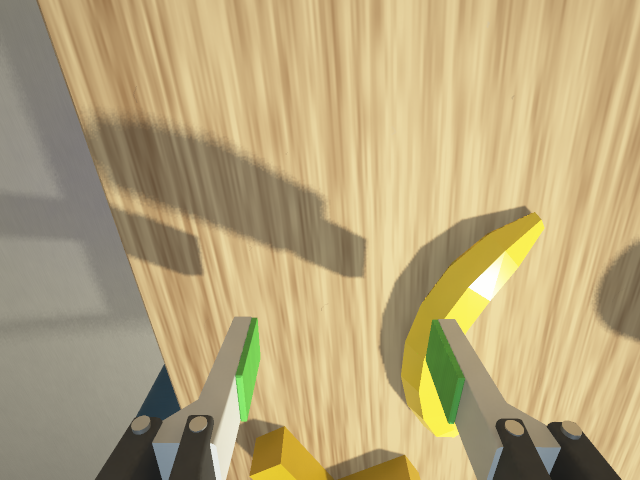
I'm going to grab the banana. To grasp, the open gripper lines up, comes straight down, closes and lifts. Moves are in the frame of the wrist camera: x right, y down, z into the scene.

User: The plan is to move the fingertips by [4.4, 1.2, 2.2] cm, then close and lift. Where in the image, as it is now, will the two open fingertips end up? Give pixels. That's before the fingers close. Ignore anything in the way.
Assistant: [363, 350] and [510, 352]

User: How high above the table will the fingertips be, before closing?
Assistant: 2.7 cm

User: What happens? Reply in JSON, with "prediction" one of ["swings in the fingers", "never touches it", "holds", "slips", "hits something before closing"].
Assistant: {"prediction": "never touches it"}
